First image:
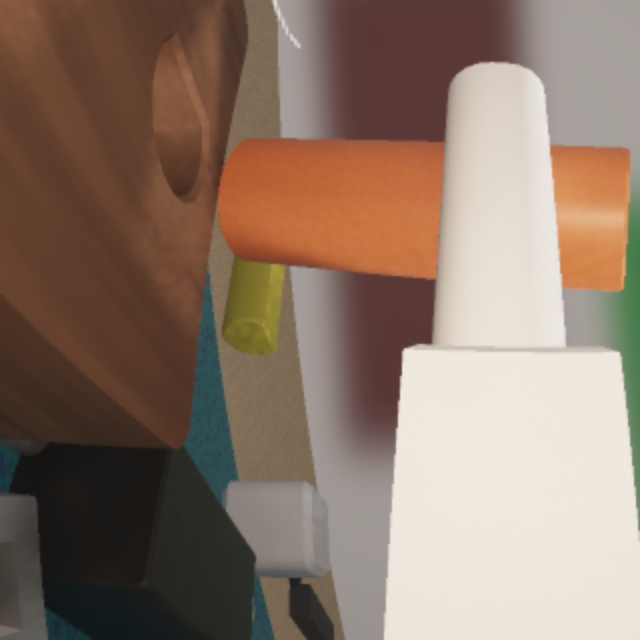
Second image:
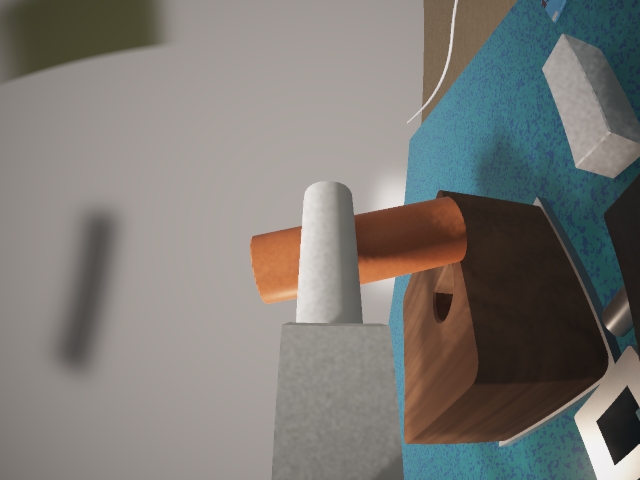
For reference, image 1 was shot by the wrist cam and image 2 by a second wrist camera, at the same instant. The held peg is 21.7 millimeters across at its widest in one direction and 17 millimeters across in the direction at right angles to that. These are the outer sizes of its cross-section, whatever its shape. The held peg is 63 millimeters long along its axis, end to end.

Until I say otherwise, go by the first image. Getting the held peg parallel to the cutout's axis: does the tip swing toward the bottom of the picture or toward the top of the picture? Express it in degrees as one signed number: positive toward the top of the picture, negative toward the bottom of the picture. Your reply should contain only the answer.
-5
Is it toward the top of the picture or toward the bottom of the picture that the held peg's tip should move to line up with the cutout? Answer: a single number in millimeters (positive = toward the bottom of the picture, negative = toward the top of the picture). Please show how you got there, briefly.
Tip at (251, 198), cutout at (184, 117)
Gap along the axis ≈ 3.5 mm
Pushed straight in, it lands at (232, 200)
Its miss has a component of 85.1 px toward the bottom of the picture
Scale that way ≈ 6.32 px/mm
Offset = 85.1 / 6.32 = 13.5 mm
Final answer: -13.5
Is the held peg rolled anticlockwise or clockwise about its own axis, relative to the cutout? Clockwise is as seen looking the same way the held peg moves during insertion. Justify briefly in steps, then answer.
Across its tip, its midline runs from (233, 234) to (268, 165)
Matched to the cutout, that would run from (234, 236) to (266, 163)
So it's rolled about 4° clockwise
Final answer: Clockwise
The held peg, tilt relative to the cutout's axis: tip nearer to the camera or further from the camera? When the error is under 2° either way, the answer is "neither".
Further
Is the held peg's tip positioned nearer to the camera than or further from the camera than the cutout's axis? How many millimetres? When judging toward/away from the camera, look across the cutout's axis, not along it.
22.4 mm further
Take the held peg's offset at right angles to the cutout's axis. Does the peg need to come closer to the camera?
Yes.
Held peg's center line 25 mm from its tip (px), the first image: (383, 206)
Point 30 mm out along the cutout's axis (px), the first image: (391, 101)
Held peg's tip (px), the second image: (452, 228)
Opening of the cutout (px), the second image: (442, 290)
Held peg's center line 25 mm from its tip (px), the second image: (380, 244)
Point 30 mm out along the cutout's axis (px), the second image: (363, 283)
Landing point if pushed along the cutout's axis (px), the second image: (462, 230)
